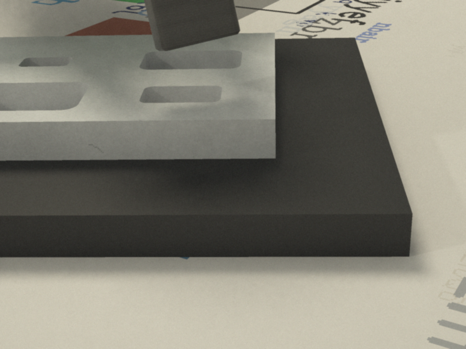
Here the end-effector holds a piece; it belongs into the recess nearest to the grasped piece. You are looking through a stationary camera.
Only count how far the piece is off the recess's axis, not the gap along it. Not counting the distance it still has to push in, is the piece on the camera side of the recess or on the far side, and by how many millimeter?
On the camera side, 4 mm.
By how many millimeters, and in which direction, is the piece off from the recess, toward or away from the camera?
4 mm toward the camera
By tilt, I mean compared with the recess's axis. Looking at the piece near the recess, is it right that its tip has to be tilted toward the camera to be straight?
No
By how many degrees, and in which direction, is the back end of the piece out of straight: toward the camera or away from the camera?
14°, away from the camera
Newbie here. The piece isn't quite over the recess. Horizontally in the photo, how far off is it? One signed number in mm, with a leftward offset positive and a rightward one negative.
-5 mm
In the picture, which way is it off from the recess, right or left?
right
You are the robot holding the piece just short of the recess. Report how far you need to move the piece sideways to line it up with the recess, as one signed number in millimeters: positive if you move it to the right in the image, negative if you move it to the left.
-5 mm
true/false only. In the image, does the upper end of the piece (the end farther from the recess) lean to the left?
true
